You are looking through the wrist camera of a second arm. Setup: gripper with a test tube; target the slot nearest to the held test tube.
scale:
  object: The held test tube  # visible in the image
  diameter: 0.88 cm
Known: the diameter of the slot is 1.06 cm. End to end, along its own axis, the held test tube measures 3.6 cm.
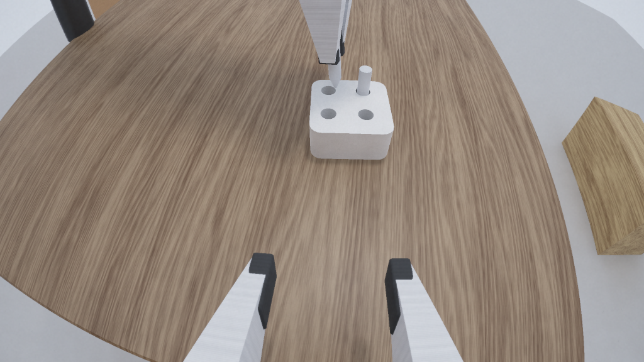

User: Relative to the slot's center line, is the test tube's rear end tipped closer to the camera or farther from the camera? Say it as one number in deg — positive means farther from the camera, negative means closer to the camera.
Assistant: 11

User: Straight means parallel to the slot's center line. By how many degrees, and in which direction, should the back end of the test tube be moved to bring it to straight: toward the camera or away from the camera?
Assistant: 11°, toward the camera

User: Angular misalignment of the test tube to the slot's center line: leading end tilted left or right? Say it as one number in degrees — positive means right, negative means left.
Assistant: 5

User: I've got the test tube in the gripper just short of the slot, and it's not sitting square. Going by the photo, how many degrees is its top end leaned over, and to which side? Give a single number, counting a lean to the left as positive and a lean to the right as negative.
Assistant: 5°

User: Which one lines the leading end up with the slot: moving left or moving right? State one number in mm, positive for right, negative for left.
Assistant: -5

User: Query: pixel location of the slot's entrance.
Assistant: (328, 90)

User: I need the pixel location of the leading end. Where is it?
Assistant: (335, 87)

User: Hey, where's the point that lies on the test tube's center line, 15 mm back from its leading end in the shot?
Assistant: (334, 68)

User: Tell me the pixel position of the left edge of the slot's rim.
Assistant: (321, 90)

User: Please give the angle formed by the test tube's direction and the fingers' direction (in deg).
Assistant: 0°

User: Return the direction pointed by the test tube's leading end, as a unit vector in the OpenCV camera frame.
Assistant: [0.07, 0.71, 0.70]

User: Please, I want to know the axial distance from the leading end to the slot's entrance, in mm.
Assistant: 2 mm

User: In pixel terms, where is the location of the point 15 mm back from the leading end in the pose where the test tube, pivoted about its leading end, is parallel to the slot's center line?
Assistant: (336, 70)

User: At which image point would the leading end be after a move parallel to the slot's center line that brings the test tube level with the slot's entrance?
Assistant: (335, 88)
